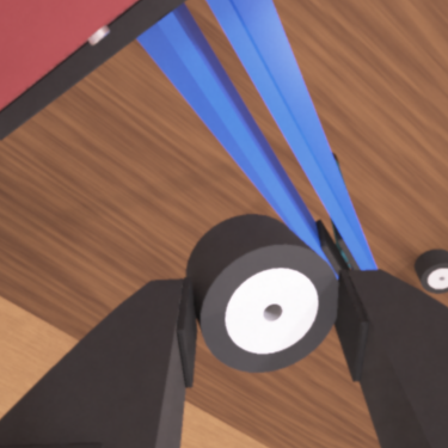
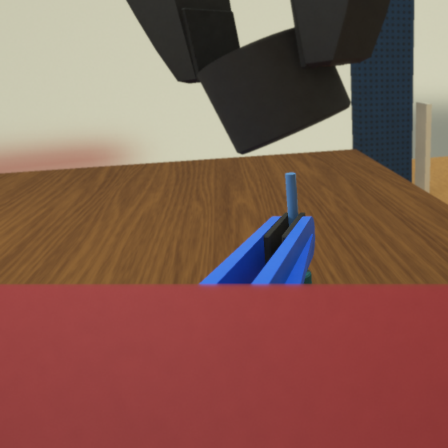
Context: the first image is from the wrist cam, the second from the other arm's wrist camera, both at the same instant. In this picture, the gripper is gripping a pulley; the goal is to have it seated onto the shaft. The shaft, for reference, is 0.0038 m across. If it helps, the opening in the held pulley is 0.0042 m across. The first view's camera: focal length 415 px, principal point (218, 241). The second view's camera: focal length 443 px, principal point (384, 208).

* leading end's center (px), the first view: (245, 270)
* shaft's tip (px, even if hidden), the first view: (372, 329)
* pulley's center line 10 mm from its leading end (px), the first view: (258, 291)
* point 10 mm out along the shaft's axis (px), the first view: (378, 353)
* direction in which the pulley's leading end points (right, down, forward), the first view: [-0.23, -0.37, 0.90]
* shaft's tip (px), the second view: (290, 173)
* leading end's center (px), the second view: (296, 130)
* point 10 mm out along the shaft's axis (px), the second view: (288, 146)
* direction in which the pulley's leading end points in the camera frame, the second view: [0.39, 0.88, 0.27]
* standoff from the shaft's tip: 23.5 mm
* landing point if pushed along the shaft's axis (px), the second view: (302, 224)
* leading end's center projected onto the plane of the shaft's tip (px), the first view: (250, 219)
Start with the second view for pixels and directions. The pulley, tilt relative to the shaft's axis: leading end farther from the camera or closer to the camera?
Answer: closer
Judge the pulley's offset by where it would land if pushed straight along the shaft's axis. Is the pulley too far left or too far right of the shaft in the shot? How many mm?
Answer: Right, 2.4 mm
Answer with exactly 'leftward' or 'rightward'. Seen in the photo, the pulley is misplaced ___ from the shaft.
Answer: rightward
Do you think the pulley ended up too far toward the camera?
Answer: Yes
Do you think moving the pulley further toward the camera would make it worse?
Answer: Yes
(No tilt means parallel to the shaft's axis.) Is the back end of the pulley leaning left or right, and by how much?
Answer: Left, 22.1°
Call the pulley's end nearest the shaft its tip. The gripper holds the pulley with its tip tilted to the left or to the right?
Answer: The tip is tilted to the right.
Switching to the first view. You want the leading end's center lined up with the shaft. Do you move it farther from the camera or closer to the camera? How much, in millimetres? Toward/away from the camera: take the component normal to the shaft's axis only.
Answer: 47.0 mm farther
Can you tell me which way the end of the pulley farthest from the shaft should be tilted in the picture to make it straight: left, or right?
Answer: Left
